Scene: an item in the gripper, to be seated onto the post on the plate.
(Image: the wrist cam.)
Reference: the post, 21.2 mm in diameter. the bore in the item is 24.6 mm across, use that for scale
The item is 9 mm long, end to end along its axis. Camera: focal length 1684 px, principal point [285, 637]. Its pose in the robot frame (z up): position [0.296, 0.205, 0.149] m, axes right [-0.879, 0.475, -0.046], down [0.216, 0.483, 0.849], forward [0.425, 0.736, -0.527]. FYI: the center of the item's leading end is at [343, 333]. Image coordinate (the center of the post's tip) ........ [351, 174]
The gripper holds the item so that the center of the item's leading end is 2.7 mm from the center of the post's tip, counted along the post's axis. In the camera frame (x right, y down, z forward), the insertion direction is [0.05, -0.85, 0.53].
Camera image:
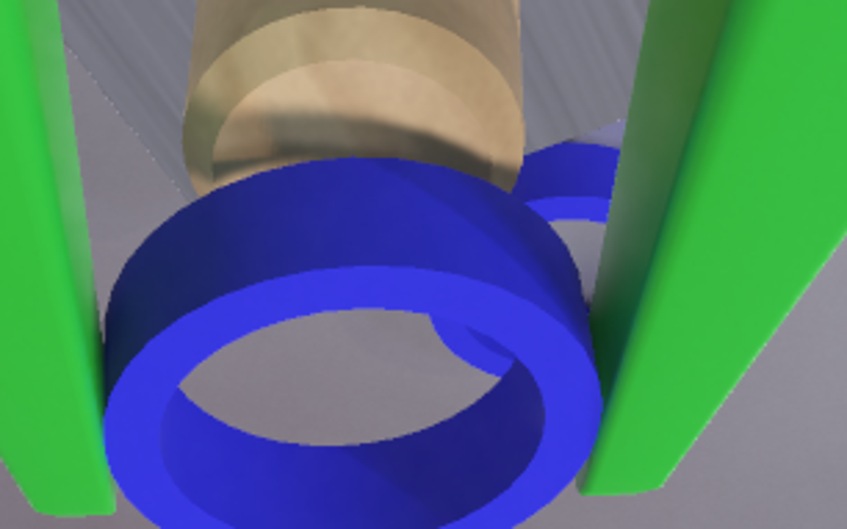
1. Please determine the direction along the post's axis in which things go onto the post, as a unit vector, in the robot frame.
[0.00, 0.00, -1.00]
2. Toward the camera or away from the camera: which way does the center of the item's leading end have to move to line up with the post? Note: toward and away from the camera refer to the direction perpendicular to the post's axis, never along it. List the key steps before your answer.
Leading end at [343, 333], post at [351, 174]
Gap along the axis ≈ 2.7 mm
Pushed straight on, it lands at [344, 303]
Its miss has a component of 129.1 px away from the camera
Scale that way ≈ 11.32 px/mm
Offset = 129.1 / 11.32 = 11.4 mm
Answer: Toward
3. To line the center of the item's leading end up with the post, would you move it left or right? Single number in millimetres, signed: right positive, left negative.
0.1
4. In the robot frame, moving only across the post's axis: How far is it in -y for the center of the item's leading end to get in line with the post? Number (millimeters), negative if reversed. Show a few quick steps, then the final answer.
Move right ≈ 0.1 mm, along [-0.88, 0.47, 0.00]
Move away from the camera ≈ -11.4 mm, along [0.47, 0.88, 0.00]
y: 0.1 × 0.47 + -11.4 × 0.88 = -10.0 mm
Answer: 10.0
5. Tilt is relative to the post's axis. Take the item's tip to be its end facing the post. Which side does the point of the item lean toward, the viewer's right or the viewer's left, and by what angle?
The viewer's left, 5°
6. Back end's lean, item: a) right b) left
a
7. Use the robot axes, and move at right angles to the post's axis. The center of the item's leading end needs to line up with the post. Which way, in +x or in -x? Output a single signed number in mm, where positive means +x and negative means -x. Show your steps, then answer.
Move right ≈ 0.1 mm, along [-0.88, 0.47, 0.00]
Move away from the camera ≈ -11.4 mm, along [0.47, 0.88, 0.00]
x: 0.1 × -0.88 + -11.4 × 0.47 = -5.4 mm
Answer: -5.4
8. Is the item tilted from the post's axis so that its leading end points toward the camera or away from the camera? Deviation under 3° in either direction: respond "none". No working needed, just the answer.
none
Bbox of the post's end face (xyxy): [213, 60, 491, 273]
